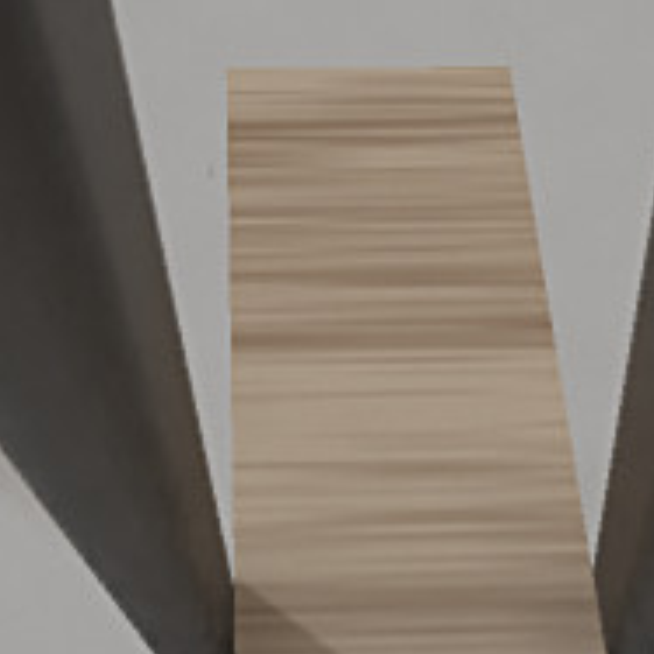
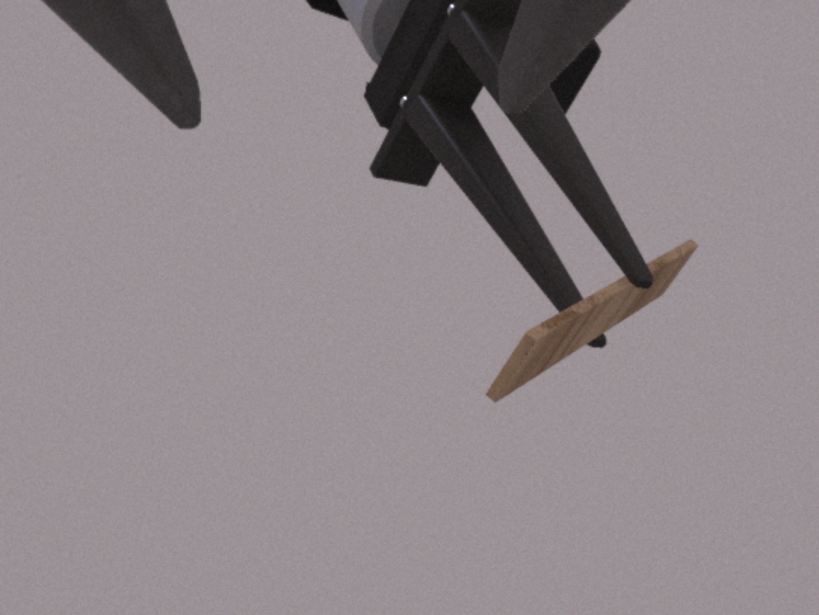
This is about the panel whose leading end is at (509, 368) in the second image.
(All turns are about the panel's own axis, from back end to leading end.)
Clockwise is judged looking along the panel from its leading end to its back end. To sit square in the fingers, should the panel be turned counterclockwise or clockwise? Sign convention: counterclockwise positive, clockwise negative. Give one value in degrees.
-2
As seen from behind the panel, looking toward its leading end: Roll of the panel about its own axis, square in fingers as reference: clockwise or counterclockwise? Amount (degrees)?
2 degrees clockwise
